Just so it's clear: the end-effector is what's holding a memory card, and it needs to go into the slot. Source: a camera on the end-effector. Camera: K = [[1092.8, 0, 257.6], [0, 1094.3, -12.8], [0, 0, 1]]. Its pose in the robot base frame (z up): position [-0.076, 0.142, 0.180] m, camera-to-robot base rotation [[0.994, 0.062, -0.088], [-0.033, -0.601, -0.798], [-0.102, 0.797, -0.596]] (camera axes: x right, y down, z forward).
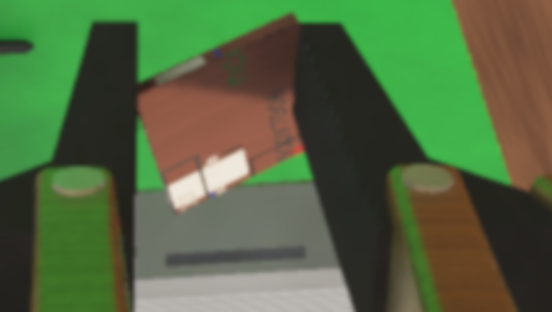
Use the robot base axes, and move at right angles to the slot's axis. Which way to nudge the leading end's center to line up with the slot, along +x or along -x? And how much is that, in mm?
1.8 mm -x

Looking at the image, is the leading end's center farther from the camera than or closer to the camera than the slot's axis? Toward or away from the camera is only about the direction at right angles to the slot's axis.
Closer

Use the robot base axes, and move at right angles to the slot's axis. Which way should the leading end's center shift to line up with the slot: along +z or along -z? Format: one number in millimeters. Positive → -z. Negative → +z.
1.1

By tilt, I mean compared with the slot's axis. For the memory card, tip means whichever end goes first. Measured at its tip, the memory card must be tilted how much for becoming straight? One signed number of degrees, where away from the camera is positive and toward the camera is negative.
-3°

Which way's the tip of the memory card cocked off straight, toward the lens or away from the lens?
Away

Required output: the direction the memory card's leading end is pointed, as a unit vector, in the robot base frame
[0.08, -1.00, 0.04]

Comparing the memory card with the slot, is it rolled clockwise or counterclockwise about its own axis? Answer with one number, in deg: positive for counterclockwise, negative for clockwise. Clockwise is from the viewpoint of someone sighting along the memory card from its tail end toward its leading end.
23

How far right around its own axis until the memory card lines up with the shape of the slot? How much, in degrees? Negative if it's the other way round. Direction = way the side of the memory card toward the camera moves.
-23

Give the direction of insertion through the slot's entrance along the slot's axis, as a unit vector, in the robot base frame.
[-0.02, -0.99, 0.10]

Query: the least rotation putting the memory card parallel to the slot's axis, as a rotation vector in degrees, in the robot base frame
[-4, -1, -6]

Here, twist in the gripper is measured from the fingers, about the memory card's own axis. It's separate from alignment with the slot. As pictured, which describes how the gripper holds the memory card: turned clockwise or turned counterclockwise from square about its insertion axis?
It's held turned counterclockwise from square.

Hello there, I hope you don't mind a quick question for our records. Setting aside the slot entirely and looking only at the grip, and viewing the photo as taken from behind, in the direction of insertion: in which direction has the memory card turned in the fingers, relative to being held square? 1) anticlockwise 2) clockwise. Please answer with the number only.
1

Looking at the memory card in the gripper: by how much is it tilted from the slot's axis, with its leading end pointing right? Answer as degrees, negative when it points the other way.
6

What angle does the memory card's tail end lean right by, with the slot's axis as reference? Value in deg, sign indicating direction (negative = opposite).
-6
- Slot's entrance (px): x=235, y=256
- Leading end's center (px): x=243, y=175
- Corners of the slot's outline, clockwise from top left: x=165, y=254, x=305, y=245, x=306, y=258, x=165, y=266
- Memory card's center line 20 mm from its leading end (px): x=226, y=103
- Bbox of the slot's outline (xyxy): [165, 245, 306, 266]
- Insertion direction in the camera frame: [0.00, 0.68, 0.73]
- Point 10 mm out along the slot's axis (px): x=234, y=226
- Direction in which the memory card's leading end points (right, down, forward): [0.11, 0.63, 0.77]
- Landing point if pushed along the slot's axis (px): x=245, y=262
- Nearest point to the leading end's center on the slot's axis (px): x=232, y=168
